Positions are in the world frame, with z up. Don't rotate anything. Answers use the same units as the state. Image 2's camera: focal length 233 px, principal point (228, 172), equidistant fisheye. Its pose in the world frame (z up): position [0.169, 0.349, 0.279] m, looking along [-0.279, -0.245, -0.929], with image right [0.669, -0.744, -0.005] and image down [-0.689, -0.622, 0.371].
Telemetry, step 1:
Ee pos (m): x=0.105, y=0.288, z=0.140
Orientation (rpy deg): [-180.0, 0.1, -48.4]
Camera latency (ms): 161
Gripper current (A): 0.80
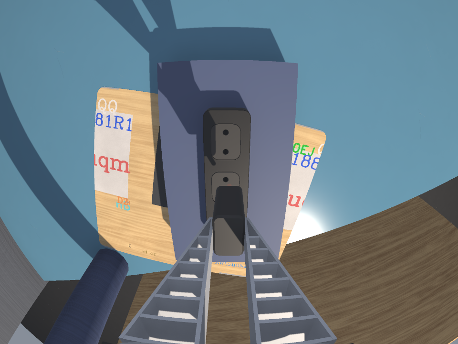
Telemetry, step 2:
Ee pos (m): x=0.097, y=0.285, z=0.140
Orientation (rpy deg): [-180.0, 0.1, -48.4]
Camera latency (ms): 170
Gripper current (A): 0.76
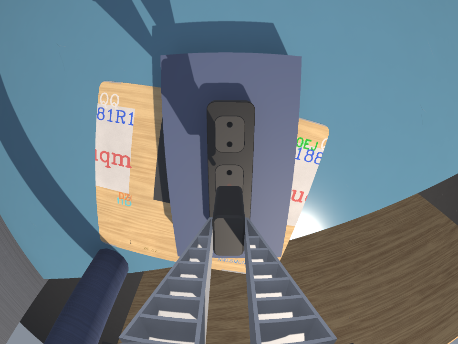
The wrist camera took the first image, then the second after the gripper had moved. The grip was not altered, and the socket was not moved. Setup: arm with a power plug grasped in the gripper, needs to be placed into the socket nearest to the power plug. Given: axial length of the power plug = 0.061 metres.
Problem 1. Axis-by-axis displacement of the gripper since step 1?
x=-0.008, y=-0.003, z=0.000
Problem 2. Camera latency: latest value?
170 ms
